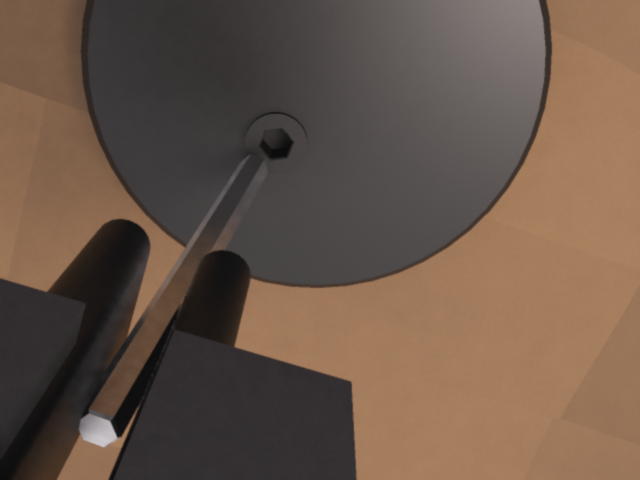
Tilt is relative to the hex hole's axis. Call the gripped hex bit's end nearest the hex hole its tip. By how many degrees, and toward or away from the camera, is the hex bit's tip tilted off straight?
7 degrees, toward the camera.
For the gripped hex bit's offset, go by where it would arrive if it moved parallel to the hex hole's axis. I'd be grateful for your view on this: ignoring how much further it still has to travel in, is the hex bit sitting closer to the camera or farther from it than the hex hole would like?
farther
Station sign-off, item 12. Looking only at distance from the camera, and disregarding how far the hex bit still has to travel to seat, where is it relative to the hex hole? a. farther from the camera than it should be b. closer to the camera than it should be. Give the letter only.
a
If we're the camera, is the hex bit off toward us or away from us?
away from us
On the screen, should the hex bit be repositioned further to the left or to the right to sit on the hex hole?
It should be repositioned further to the right.
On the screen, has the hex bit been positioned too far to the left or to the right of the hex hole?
It has been positioned too far to the left.
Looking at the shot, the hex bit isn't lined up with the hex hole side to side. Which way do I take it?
Right
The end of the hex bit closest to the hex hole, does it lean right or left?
It leans right.
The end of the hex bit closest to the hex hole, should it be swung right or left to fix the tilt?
It should be swung left.
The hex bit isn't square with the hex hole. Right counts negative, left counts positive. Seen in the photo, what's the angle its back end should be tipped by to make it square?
-9°
